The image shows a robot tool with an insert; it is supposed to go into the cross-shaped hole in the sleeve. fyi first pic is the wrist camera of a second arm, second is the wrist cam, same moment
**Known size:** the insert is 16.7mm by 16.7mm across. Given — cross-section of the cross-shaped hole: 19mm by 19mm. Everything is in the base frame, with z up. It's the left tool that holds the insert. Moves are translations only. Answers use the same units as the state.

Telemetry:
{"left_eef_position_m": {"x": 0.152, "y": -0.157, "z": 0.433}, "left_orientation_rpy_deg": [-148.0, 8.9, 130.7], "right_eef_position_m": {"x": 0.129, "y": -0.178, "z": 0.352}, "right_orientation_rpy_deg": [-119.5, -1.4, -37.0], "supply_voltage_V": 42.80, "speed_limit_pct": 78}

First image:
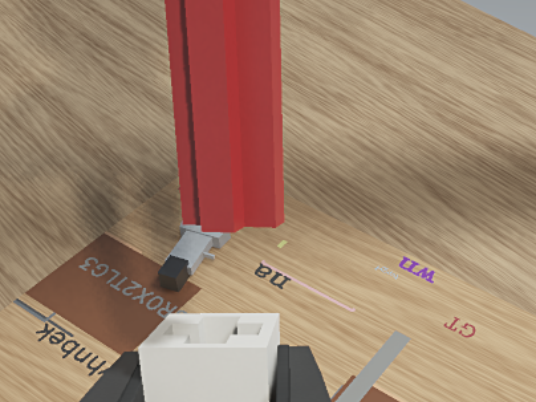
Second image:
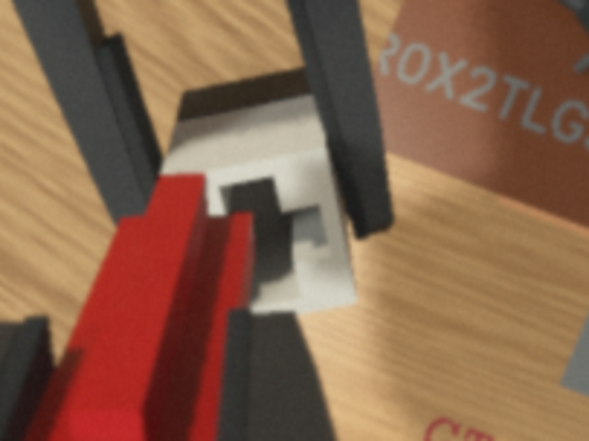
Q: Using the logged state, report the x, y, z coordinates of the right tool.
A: {"x": 0.129, "y": -0.178, "z": 0.352}

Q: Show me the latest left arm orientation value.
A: [-148.0, 8.9, 130.7]
